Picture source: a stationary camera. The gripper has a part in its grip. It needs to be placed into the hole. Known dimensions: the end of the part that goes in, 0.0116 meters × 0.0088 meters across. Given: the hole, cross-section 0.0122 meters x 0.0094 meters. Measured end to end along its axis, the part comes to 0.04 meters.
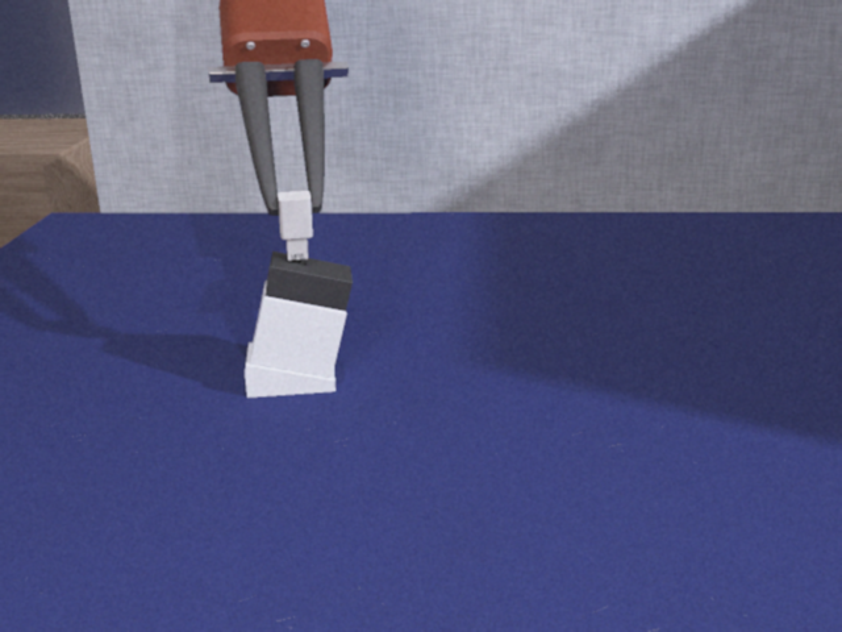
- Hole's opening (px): x=296, y=261
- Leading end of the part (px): x=297, y=257
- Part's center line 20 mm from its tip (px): x=295, y=227
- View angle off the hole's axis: 71°
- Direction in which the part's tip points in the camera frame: [-0.01, 0.86, 0.51]
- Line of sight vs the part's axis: 63°
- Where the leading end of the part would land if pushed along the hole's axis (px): x=296, y=261
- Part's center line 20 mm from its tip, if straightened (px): x=304, y=225

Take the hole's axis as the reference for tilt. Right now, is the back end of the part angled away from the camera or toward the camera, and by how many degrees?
Toward the camera, 10 degrees

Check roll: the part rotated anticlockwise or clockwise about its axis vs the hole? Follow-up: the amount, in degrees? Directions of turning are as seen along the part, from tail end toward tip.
Hard to tell from this view: somewhere between 6° clockwise and 26° anticlockwise. I'd look again from closer, or from another side.

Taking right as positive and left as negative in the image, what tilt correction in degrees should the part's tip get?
-13°

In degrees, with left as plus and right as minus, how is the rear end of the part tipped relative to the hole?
+13°

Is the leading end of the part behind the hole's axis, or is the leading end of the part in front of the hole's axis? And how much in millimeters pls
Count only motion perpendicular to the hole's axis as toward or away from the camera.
Can't tell exactly from this view: somewhere between 8.0 mm in front and 3.0 mm behind. I'd look again from closer, or from another side.
